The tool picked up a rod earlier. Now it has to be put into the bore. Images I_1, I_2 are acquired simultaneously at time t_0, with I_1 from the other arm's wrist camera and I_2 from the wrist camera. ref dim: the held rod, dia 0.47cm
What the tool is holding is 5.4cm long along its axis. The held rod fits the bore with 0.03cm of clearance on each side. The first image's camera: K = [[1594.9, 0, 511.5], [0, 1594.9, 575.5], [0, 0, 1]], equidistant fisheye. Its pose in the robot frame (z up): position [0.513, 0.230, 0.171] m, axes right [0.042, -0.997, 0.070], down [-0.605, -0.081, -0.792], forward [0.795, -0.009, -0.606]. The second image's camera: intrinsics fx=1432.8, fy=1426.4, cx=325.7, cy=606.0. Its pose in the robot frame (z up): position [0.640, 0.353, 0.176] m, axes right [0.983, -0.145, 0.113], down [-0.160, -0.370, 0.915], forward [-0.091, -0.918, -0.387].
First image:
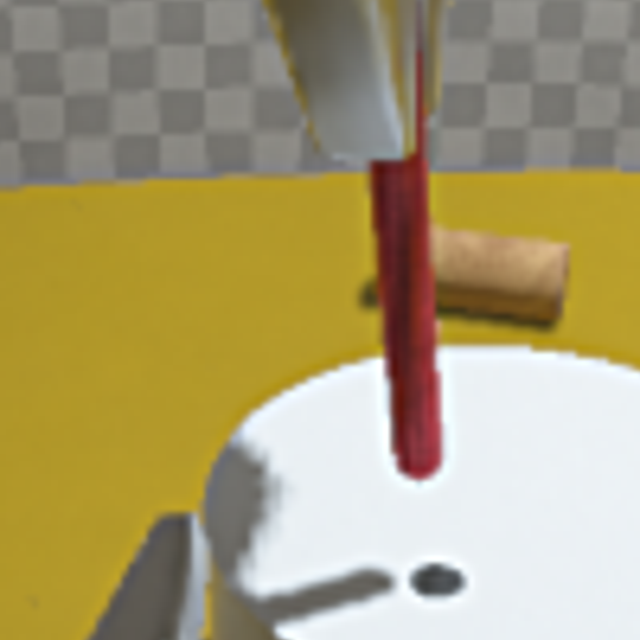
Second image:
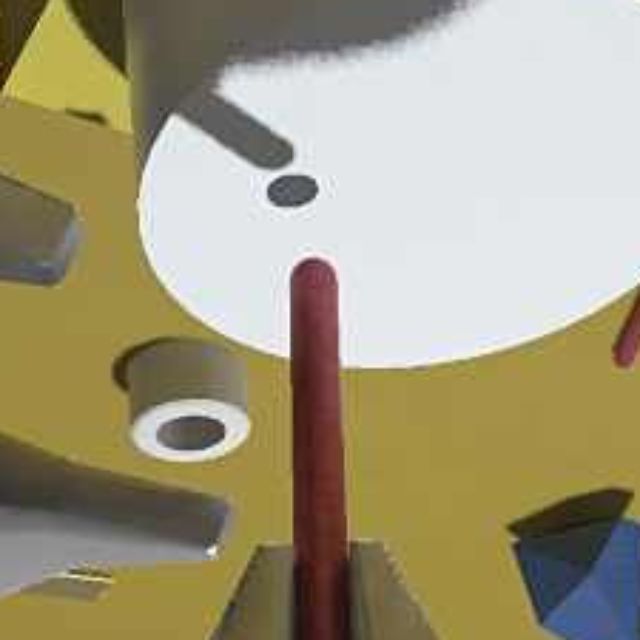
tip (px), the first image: [420, 475]
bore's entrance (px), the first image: [436, 581]
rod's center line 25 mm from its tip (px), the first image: [402, 231]
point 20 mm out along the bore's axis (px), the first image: [446, 396]
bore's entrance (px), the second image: [292, 191]
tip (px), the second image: [313, 263]
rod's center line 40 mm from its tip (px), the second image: [322, 628]
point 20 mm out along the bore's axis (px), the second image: [313, 357]
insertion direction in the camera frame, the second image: [-0.11, -0.92, 0.39]
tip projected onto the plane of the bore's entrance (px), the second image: [301, 175]
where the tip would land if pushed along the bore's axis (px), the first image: [416, 571]
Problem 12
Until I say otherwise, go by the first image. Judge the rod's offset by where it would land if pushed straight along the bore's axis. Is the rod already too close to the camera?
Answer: No
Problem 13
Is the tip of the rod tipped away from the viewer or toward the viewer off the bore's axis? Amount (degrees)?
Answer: away, 4°
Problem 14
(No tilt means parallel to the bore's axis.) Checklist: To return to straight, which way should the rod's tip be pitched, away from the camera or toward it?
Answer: The tip should be pitched 4° toward the camera.
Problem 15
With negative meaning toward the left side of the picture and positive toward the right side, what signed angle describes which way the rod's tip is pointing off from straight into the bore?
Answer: +6°
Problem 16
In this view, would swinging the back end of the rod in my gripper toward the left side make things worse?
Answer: Yes
